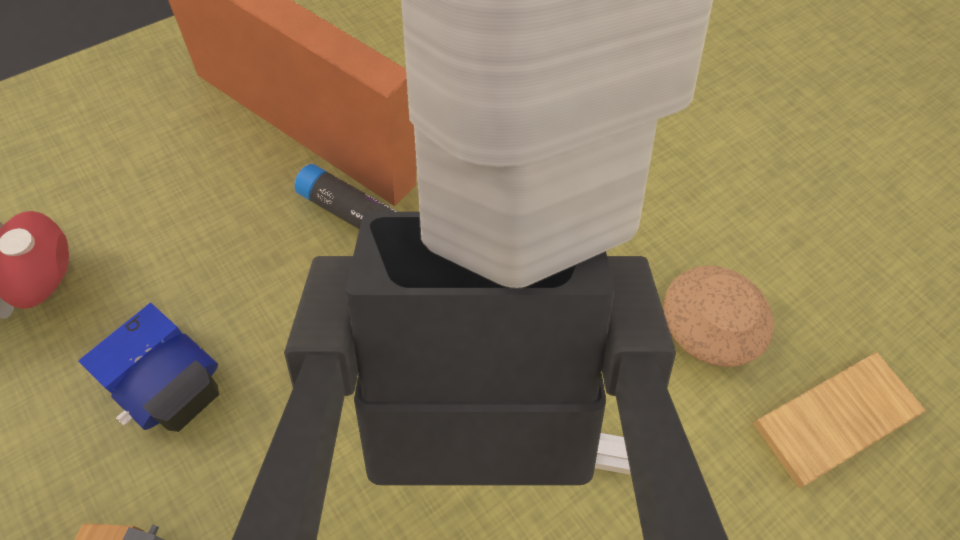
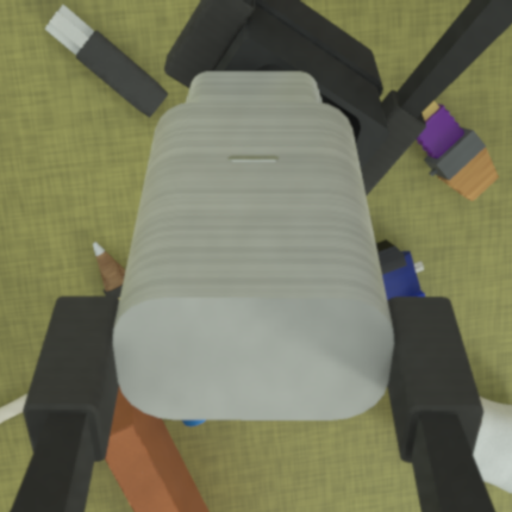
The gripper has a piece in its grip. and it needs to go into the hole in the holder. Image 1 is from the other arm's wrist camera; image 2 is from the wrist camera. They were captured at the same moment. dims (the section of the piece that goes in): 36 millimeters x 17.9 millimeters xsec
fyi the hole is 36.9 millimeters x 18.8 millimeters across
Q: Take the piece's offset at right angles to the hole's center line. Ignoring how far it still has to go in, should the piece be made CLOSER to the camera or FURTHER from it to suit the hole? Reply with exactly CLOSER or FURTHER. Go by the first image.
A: CLOSER
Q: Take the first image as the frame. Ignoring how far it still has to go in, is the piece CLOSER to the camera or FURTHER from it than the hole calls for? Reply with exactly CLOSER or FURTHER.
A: FURTHER
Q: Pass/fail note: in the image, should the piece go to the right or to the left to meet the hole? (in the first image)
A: To the left
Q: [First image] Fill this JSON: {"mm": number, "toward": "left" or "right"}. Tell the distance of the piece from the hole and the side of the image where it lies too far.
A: {"mm": 10, "toward": "right"}
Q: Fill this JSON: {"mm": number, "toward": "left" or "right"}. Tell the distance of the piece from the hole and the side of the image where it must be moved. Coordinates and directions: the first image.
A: {"mm": 10, "toward": "left"}
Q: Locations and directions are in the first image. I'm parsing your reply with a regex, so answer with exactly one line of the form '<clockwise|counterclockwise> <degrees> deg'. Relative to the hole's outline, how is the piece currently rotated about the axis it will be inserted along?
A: counterclockwise 34 deg
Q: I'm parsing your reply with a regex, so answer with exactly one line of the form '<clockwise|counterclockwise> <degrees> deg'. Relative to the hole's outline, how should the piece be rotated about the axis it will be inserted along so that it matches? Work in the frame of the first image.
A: clockwise 34 deg
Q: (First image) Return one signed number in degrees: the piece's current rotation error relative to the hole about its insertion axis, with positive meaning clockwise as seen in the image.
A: -34
